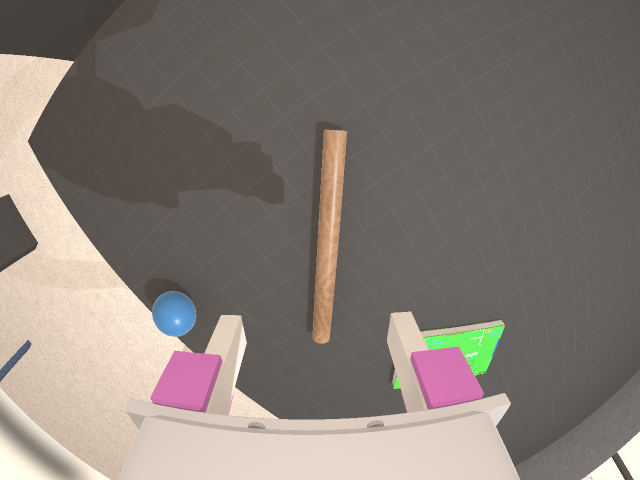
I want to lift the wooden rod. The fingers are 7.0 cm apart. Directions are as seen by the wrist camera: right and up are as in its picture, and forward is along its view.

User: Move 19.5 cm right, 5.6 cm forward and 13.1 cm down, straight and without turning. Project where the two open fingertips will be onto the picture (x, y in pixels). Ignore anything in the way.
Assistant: (493, 432) and (547, 412)

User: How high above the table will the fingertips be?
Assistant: 12.3 cm

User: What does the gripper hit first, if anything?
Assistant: Nothing
